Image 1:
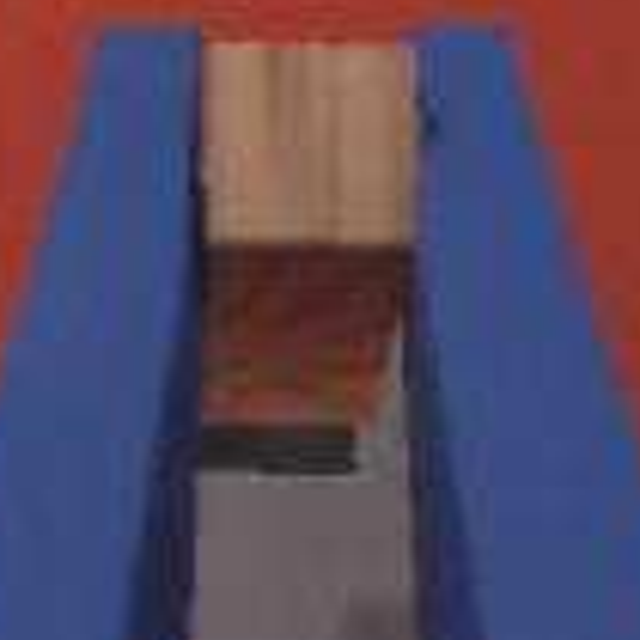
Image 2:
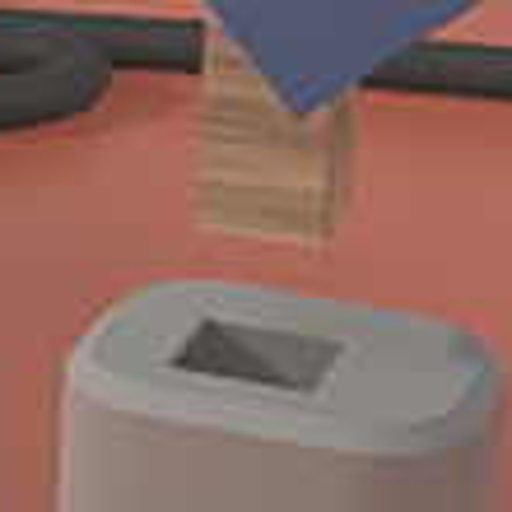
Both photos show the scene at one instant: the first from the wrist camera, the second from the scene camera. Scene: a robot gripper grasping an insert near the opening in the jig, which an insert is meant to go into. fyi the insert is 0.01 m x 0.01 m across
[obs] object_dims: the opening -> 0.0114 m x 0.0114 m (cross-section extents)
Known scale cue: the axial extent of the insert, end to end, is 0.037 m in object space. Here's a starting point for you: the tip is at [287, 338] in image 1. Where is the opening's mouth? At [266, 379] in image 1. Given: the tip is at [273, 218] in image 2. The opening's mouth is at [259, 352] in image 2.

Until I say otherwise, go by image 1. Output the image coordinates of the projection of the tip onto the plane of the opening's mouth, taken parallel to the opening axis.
[287, 382]

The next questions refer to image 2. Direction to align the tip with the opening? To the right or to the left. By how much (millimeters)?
0.5 mm left

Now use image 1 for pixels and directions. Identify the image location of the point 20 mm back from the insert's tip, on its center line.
[300, 240]

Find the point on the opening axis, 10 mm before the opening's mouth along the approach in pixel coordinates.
[264, 339]

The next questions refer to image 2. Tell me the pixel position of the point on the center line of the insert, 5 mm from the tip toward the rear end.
[276, 157]

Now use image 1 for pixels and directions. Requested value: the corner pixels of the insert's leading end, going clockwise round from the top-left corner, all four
[202, 255], [371, 255], [373, 423], [200, 423]

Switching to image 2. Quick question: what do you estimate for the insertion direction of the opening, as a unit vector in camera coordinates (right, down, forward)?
[0.00, 0.96, 0.29]

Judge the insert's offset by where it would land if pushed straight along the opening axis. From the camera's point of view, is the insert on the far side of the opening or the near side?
The far side

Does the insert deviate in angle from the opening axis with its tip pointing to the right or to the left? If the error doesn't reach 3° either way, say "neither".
neither

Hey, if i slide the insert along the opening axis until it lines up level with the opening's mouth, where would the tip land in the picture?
[265, 346]
